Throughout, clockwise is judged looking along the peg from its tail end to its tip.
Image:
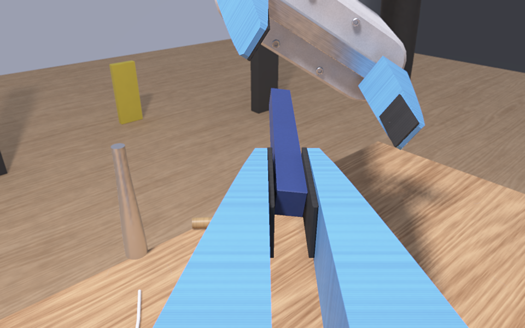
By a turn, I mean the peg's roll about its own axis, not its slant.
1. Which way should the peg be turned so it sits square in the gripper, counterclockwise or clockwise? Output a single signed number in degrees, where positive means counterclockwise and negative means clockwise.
6
